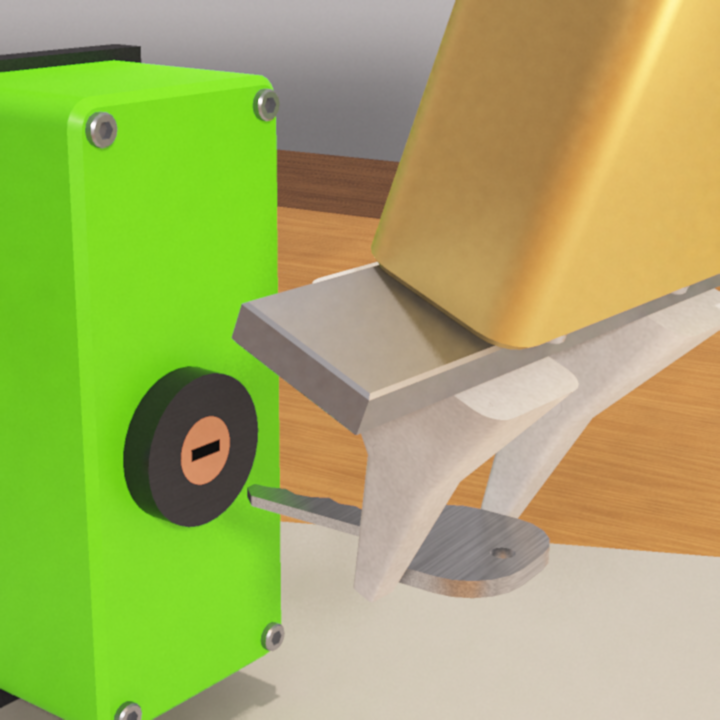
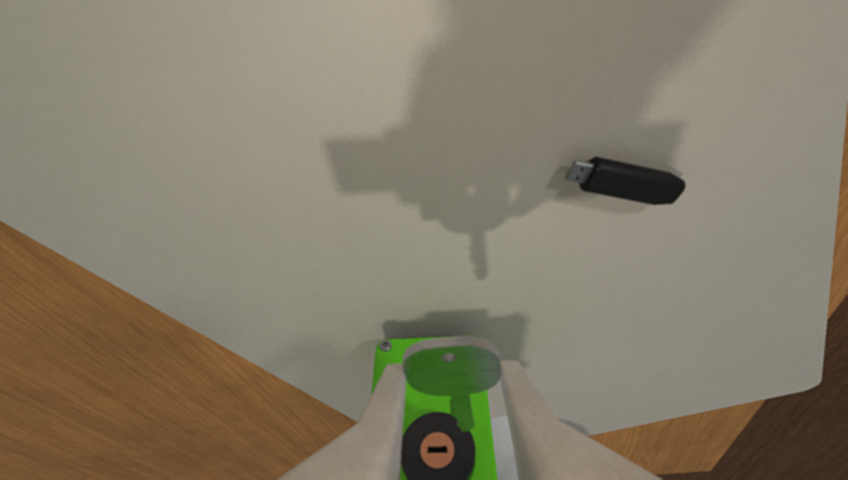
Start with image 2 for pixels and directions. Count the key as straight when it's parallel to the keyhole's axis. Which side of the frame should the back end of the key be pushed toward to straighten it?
Right
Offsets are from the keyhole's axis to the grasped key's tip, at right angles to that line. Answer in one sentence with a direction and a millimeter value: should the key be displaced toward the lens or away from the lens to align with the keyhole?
It should be displaced 1.5 mm away from the lens.
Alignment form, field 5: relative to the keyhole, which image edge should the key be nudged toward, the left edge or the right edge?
Left edge
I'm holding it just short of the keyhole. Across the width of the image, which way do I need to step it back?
To the left.
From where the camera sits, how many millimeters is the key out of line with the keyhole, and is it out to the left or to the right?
11.0 mm, to the right
